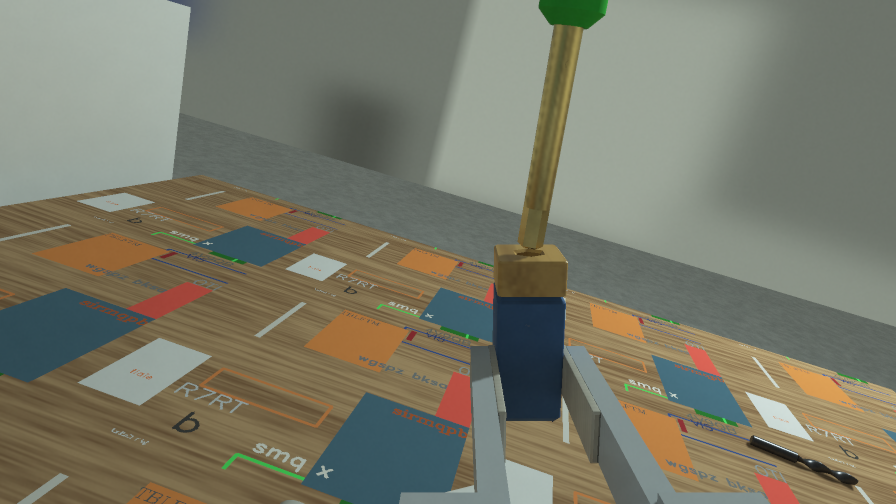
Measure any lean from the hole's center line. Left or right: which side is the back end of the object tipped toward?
Right

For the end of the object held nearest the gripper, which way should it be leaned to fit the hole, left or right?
left

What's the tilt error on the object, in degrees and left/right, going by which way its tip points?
8° left

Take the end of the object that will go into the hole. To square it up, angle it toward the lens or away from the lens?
Toward the lens

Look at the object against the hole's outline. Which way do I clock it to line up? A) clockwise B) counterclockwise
A

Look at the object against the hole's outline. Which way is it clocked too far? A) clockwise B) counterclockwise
B
